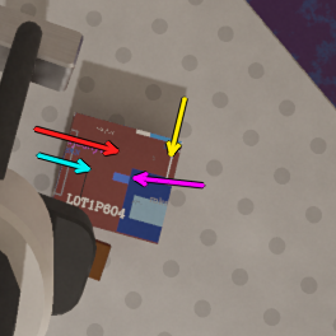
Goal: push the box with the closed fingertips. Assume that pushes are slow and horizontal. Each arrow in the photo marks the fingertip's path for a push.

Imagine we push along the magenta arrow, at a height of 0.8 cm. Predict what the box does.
It slides along with almost no turn.
